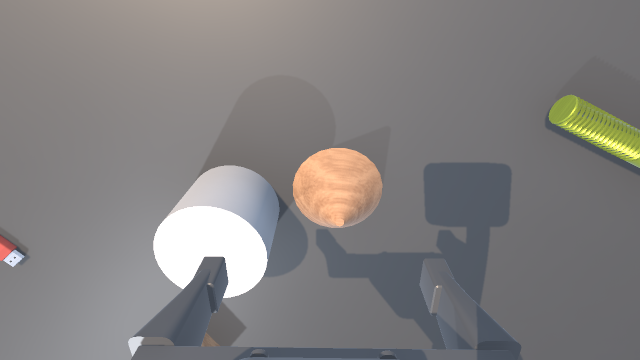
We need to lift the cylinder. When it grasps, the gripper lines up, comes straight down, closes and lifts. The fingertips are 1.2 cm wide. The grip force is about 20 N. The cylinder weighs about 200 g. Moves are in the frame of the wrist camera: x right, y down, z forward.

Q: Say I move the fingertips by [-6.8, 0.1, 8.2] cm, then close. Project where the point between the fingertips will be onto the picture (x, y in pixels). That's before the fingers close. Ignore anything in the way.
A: [218, 238]

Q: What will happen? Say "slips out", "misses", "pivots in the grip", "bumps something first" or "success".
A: success

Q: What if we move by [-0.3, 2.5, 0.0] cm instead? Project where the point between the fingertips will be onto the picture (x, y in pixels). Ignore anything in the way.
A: [317, 332]

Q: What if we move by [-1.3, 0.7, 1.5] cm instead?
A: [294, 276]

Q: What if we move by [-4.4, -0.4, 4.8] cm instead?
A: [242, 240]

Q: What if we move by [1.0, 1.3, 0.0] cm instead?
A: [348, 303]
